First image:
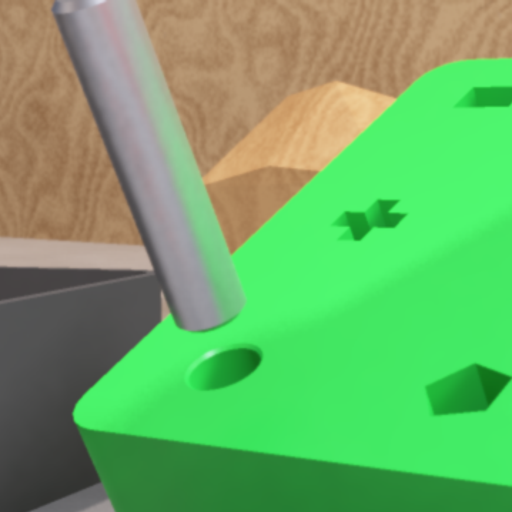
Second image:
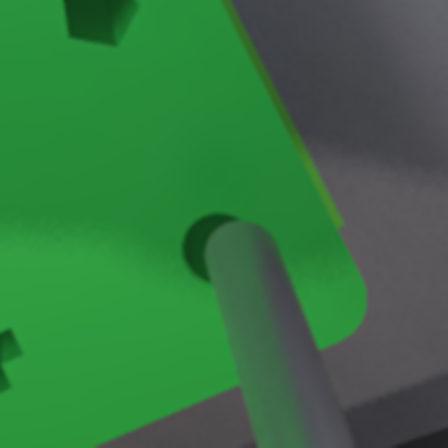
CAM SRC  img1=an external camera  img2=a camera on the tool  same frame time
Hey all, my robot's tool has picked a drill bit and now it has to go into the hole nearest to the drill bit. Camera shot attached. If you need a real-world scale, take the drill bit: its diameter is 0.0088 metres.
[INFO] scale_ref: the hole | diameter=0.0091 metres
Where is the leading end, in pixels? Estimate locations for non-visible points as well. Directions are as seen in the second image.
(241, 251)

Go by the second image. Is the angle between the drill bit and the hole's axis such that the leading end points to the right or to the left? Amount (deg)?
Right, 1.4°

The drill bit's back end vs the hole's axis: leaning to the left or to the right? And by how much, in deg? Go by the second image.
Left, 1.4°

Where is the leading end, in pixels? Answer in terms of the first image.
(212, 317)

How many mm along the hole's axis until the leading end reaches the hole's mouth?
9 mm

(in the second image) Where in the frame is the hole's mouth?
(221, 251)

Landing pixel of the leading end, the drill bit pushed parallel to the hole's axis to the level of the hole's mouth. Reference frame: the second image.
(226, 211)

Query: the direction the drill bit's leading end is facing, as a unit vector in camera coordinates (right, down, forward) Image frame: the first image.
[0.31, 0.84, 0.44]

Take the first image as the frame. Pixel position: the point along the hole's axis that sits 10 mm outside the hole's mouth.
(196, 296)

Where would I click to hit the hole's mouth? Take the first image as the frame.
(223, 366)

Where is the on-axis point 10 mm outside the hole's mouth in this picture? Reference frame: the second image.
(237, 297)

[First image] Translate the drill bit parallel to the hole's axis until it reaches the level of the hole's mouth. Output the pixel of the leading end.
(238, 383)

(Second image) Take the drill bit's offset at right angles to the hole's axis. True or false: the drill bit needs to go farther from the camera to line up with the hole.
True

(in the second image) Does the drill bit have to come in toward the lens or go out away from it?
out

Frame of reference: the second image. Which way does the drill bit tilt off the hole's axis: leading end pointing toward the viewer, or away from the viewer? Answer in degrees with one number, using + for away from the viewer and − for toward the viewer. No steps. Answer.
-1.8

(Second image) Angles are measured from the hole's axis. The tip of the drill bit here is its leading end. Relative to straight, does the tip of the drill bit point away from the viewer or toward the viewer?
toward

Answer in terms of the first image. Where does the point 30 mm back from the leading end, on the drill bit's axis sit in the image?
(122, 81)

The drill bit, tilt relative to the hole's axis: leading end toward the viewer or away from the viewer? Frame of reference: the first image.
Toward
